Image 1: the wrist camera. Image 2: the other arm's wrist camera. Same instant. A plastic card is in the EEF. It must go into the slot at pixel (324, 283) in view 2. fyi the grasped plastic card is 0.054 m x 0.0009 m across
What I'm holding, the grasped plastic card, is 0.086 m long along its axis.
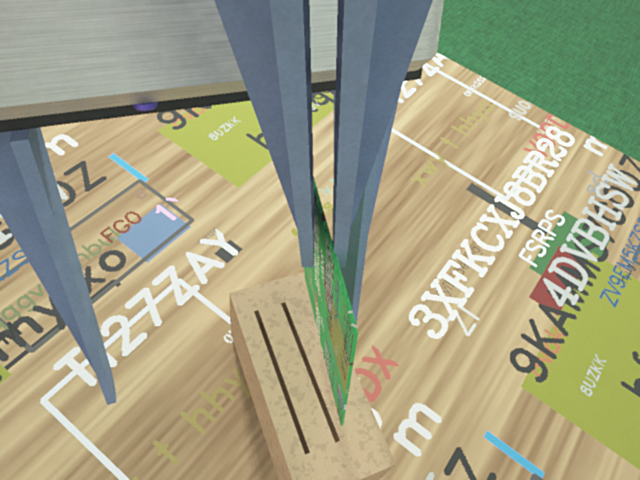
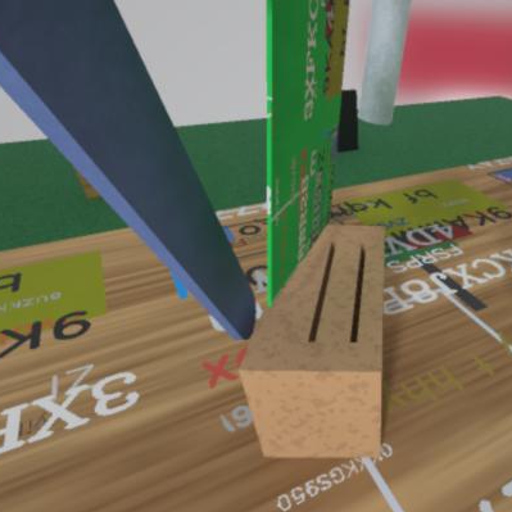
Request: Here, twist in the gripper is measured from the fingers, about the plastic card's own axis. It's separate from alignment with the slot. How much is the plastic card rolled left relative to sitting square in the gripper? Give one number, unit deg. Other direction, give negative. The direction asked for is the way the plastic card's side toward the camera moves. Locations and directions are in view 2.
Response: -13

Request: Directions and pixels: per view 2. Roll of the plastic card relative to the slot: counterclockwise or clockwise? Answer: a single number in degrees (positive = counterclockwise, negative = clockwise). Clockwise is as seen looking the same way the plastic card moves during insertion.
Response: -8

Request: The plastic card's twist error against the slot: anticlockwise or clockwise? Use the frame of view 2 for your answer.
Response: The twist error is clockwise.

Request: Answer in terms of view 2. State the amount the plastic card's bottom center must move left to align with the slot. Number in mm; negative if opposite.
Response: -5

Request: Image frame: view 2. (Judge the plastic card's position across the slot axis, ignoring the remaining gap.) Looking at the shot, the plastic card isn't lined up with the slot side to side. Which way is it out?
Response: Left

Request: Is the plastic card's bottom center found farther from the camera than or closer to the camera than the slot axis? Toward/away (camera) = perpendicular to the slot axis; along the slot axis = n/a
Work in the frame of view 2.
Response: Closer

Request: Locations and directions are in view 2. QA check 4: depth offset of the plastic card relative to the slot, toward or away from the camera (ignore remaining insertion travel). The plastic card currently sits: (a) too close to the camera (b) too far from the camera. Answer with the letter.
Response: a

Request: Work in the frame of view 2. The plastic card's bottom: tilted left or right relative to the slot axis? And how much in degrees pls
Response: 9° left

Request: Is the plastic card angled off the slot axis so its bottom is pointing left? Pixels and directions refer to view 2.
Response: Yes
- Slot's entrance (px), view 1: x=308, y=367
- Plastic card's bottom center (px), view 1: x=322, y=347
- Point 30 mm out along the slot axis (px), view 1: x=318, y=331
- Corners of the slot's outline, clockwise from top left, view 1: x=281, y=304, x=285, y=303, x=339, y=439, x=334, y=441
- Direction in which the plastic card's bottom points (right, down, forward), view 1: [0.00, 0.51, 0.86]
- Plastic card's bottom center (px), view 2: x=304, y=255
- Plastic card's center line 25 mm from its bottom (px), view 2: x=309, y=170
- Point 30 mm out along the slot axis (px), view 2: x=316, y=188
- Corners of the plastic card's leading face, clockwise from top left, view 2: x=326, y=222, x=328, y=222, x=273, y=304, x=269, y=303
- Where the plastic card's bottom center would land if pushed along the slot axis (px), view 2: x=308, y=285
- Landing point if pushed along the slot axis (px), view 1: x=319, y=358

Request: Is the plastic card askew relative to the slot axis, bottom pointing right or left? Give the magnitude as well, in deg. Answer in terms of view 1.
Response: 6° right

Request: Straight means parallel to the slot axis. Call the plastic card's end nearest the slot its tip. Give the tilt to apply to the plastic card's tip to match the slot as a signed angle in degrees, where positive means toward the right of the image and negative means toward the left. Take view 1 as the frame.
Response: -6°
